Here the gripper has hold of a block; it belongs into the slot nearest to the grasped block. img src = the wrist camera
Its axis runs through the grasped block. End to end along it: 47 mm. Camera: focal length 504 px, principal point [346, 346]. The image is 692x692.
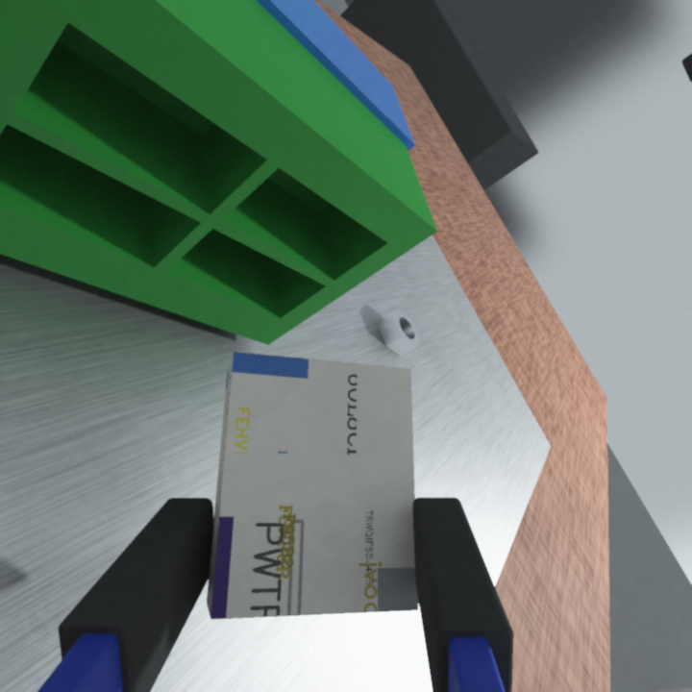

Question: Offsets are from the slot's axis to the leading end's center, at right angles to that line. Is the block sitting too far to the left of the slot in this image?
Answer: Yes
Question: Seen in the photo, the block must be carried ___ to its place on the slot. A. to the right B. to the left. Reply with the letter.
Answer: A
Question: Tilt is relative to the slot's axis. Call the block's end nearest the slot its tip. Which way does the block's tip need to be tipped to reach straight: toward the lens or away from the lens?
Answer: Away from the lens, by 9.7°.
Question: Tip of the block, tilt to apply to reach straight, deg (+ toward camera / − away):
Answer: -9.7°
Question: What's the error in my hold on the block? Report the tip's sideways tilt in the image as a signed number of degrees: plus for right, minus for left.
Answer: 12.1°
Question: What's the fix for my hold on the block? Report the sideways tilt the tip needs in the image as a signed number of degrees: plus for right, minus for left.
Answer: -12.1°
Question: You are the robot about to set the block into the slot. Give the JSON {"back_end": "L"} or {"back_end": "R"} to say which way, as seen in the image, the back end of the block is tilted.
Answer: {"back_end": "L"}
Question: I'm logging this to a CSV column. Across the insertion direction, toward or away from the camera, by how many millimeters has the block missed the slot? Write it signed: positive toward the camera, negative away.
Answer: -1.2
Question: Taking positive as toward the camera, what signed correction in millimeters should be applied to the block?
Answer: +1.2 mm
